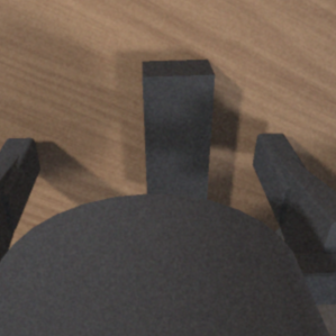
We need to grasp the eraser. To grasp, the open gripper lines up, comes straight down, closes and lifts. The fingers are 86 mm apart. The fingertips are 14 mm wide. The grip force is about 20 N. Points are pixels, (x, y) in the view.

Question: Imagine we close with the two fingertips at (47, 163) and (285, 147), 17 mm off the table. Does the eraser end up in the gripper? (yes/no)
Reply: no
